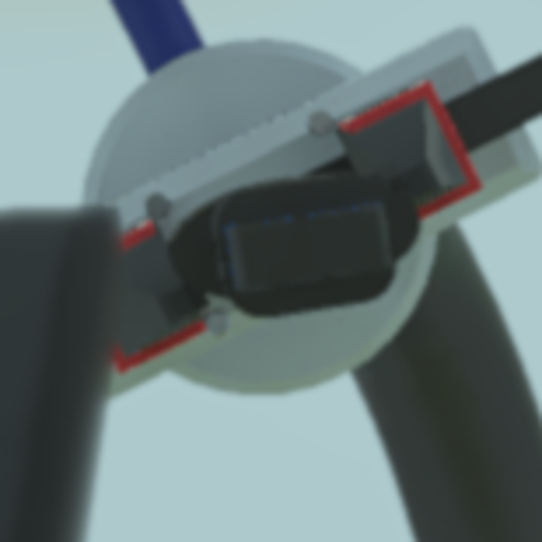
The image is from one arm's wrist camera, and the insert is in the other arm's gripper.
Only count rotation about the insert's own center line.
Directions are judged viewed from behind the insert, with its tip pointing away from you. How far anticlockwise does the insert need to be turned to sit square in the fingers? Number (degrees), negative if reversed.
-18

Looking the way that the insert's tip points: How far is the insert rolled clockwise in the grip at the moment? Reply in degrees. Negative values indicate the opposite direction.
-18
